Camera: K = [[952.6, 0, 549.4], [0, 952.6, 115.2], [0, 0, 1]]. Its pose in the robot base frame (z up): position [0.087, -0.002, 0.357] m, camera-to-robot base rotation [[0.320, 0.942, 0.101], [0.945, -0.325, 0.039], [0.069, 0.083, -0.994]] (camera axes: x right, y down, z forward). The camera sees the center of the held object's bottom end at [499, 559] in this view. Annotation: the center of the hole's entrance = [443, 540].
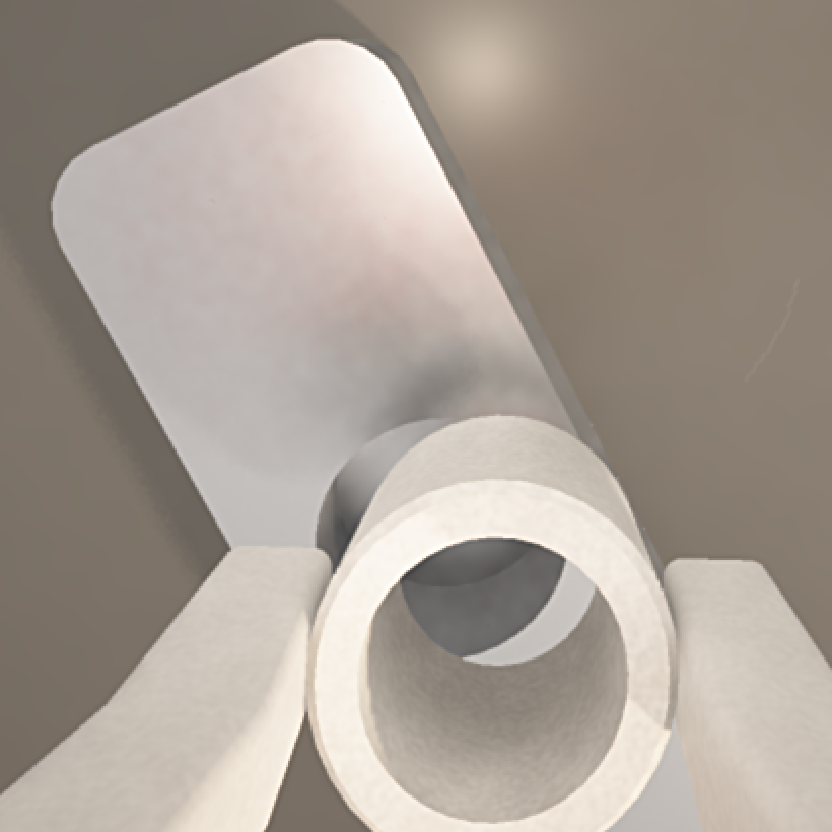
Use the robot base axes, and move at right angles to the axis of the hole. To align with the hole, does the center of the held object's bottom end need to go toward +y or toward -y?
-y
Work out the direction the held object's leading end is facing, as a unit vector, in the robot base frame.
[0.19, -0.03, -0.98]
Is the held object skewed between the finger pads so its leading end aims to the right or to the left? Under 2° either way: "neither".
neither
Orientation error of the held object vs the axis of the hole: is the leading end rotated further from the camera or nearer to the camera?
further
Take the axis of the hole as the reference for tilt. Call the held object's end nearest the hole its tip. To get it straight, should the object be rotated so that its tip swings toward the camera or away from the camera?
Toward the camera
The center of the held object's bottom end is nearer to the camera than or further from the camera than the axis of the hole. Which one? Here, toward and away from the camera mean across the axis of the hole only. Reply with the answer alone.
nearer
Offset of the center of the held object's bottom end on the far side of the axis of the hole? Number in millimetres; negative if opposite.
-5.3
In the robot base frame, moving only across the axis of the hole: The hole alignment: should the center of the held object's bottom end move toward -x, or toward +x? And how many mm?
+x, 2.6 mm
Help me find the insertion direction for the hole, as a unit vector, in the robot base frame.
[0.00, 0.00, -1.00]
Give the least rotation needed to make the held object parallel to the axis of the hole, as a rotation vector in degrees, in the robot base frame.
[2, 11, 0]
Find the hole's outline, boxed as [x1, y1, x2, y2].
[315, 419, 568, 659]
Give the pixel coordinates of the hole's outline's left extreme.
[315, 541]
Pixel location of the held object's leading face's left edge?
[358, 558]
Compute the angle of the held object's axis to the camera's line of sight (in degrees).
19°
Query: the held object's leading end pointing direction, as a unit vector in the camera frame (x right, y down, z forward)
[-0.04, 0.11, 0.99]
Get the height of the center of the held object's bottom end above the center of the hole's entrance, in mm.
13.5 mm
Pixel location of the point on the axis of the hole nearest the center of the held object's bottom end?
[437, 605]
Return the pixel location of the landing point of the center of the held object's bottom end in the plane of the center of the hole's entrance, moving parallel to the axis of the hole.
[497, 499]
